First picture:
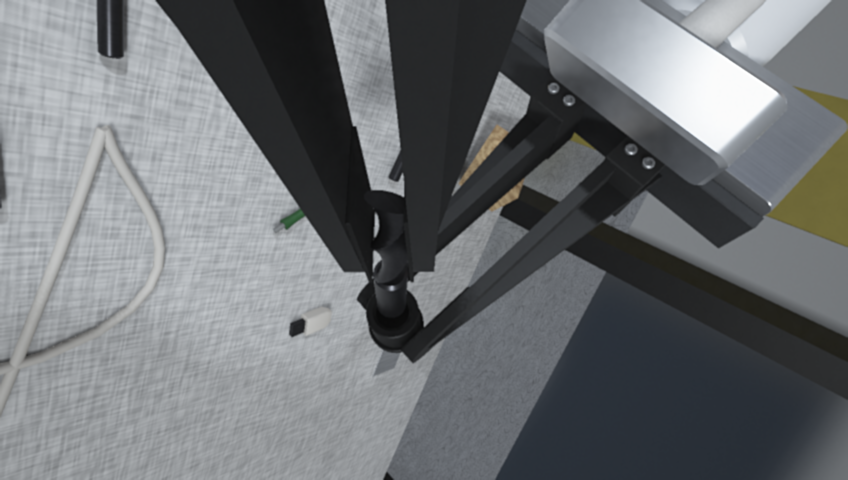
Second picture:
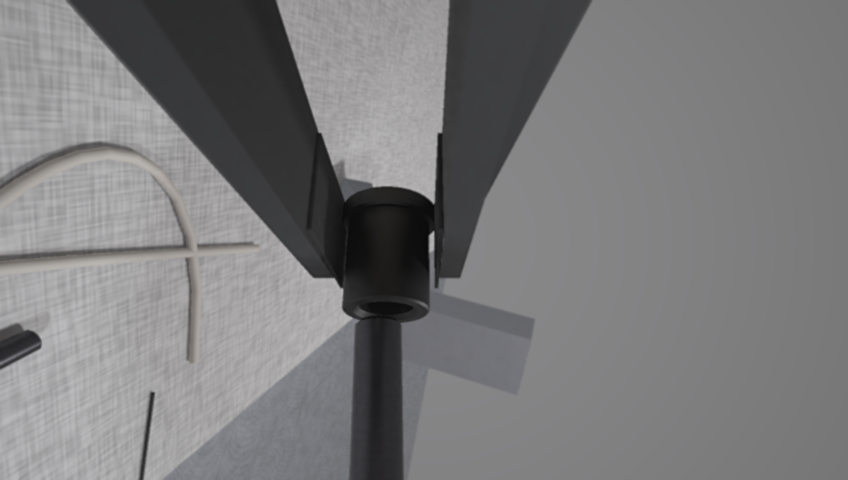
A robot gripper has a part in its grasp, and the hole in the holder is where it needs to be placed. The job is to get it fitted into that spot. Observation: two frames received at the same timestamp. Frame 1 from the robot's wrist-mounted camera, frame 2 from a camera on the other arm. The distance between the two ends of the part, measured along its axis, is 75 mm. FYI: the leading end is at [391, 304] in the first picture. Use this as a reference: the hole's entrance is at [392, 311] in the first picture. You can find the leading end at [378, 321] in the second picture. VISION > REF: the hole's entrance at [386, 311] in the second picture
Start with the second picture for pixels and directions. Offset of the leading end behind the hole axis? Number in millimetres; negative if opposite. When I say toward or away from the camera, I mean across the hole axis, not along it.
-1.0
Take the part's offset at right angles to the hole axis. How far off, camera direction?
1.0 mm too close to the camera.
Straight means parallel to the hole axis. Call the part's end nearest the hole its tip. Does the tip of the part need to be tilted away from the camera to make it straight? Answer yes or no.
no
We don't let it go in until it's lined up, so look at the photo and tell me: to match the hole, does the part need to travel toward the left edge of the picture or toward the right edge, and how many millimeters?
Toward the right edge, 1.5 mm
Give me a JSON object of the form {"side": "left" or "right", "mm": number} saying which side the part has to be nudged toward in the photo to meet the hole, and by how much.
{"side": "right", "mm": 1.5}
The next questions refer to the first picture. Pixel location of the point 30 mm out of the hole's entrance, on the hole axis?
[384, 286]
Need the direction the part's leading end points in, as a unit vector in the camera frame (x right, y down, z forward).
[-0.06, 0.38, 0.92]
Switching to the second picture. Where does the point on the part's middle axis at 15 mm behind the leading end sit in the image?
[377, 399]
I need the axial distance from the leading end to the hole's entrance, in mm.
2.4
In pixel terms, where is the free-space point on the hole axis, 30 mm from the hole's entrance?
[379, 476]
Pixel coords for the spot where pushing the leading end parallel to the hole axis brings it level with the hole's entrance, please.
[378, 310]
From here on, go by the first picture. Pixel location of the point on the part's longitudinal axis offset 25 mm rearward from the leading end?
[391, 282]
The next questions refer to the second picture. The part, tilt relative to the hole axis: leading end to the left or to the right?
Left
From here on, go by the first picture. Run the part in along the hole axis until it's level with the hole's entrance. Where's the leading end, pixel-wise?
[392, 306]
